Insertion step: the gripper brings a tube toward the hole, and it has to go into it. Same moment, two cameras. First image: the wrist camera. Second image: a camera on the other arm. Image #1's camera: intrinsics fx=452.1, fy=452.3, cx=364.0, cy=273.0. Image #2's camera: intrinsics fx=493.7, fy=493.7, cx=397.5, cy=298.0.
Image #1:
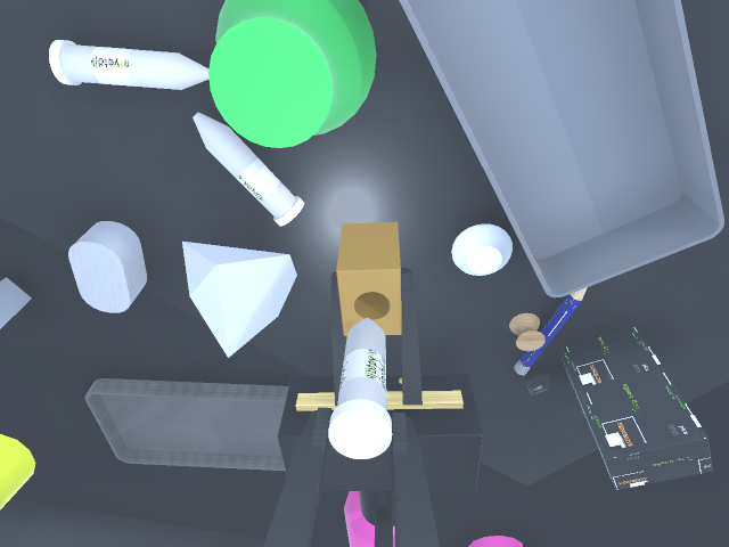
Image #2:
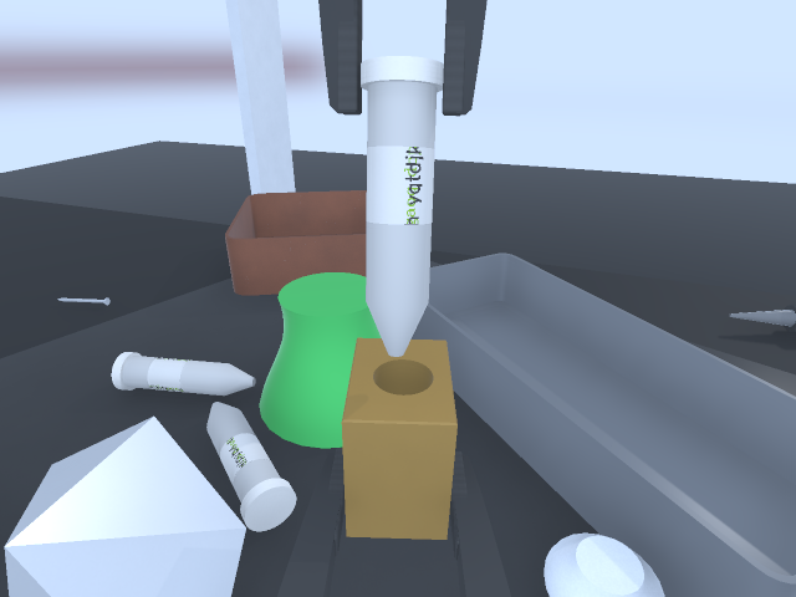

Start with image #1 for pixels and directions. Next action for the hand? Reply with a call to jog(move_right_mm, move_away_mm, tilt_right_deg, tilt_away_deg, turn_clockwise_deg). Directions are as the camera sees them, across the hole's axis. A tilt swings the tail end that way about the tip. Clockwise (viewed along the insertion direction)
jog(2.2, -2.4, 1, 13, 0)
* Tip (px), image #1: (367, 321)
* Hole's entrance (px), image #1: (372, 306)
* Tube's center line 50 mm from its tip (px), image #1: (363, 383)
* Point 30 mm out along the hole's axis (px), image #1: (371, 348)
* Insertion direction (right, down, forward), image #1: [0.03, -0.59, 0.81]
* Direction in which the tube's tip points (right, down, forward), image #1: [0.04, -0.39, 0.92]
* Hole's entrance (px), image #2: (403, 376)
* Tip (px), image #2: (395, 354)
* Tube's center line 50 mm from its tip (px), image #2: (400, 179)
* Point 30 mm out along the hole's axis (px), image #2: (405, 288)
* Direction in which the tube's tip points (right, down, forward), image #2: [-0.02, 0.97, 0.23]
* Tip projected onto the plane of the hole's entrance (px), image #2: (395, 380)
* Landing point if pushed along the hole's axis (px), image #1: (367, 309)
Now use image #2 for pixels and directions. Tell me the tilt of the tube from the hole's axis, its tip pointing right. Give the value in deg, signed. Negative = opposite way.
0
